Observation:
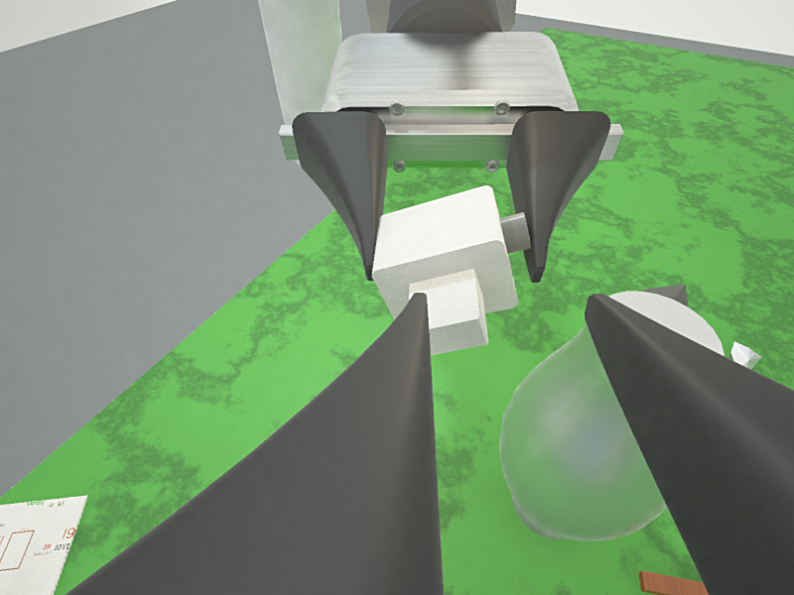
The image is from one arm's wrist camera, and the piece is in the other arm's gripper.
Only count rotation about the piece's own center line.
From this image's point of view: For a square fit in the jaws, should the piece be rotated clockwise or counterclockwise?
clockwise
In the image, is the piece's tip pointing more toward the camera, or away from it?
toward
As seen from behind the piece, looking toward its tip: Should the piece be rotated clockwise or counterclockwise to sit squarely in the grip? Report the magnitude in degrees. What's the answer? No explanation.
19° counterclockwise
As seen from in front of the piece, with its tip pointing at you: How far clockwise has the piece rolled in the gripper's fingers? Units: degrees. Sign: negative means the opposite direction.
-19
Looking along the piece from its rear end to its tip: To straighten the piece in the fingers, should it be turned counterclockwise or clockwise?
counterclockwise
